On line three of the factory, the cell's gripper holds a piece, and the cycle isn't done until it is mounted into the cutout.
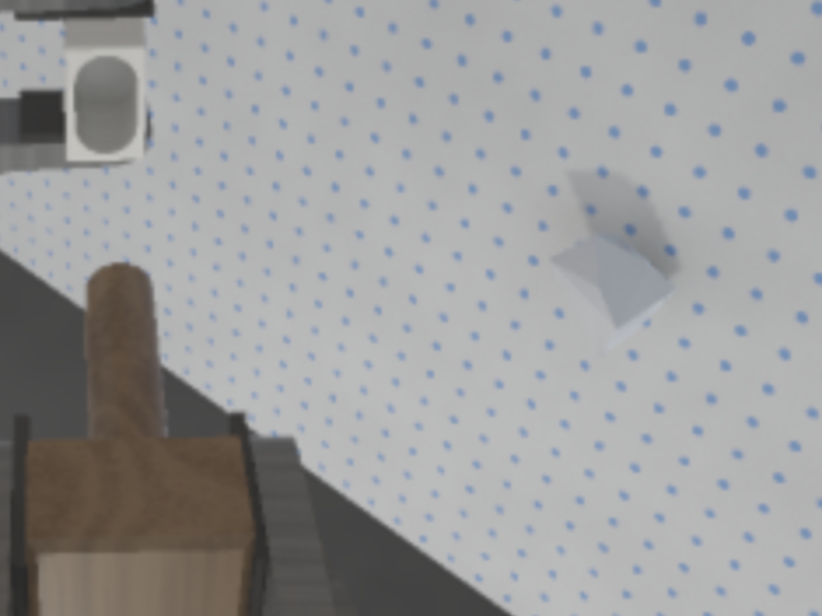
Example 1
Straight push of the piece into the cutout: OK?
Yes. It's lined up and straight, so slide it straight in.
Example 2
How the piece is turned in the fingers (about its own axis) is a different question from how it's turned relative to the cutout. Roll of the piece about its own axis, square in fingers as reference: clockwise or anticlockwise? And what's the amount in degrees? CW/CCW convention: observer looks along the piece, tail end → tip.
0 degrees
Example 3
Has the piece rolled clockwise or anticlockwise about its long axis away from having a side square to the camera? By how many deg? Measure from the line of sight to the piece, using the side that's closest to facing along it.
Clockwise, 3 degrees
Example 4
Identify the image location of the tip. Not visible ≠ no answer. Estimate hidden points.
[119, 313]
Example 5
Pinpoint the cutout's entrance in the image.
[106, 106]
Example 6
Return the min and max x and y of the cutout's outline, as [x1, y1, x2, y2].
[73, 56, 138, 153]
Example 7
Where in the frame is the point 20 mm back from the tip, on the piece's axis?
[126, 422]
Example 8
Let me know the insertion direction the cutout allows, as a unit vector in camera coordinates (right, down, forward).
[-0.02, -0.67, 0.74]
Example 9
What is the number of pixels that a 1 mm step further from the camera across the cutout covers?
6.2
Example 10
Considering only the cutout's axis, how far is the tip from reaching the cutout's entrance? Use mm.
51.2 mm
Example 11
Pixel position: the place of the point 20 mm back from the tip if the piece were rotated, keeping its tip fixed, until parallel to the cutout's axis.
[126, 422]
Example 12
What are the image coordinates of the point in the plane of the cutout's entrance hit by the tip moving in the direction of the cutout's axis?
[106, 106]
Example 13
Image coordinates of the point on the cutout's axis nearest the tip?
[119, 313]
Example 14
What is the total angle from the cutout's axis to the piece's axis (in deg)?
0 degrees
